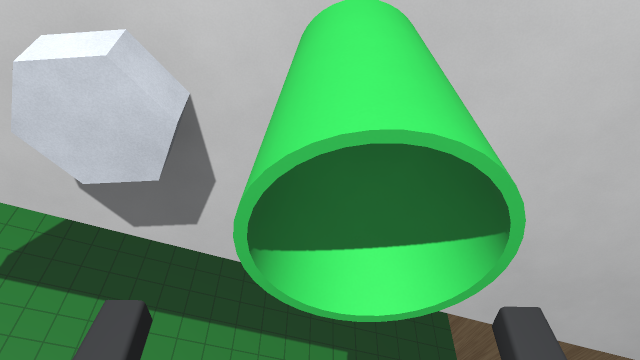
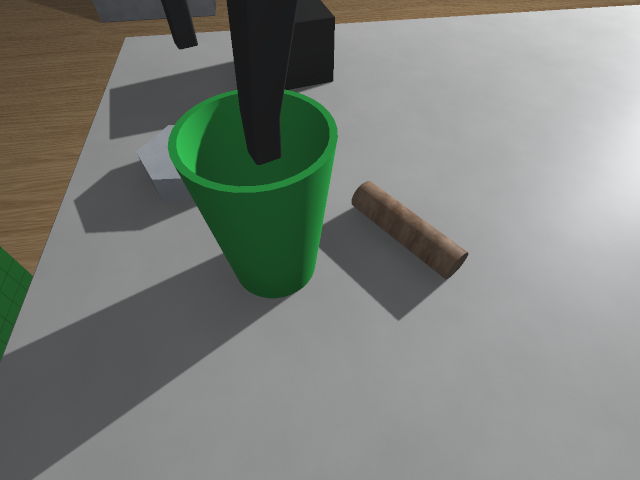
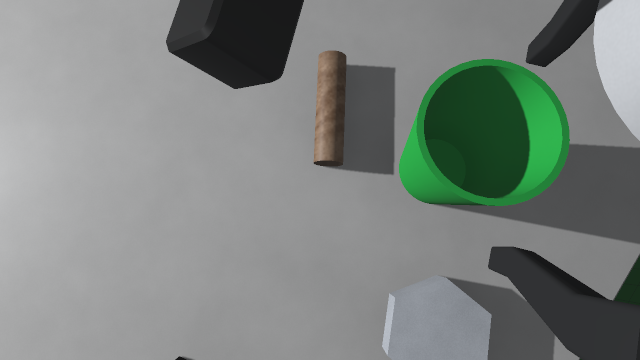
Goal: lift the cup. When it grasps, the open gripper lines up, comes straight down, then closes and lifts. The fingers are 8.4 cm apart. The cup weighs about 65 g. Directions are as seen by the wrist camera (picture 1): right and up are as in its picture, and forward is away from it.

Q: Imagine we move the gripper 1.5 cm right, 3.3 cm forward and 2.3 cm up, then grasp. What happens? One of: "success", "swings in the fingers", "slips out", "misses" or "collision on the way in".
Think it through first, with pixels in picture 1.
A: Open fingertips: (233, 209) and (502, 213)
Their height above the table: 7.6 cm
Way in: clear.
The fingers overlap it by 2.4 cm from their tips.
Width at the pads: 6.8 cm
Once gripped, the pads press on it about 10° from head-on.
Weight: about 65 g
Center of mass: (364, 127), 1.3 cm horizontally from the middle of where it's gripped
The pads can hold that.
Answer: success
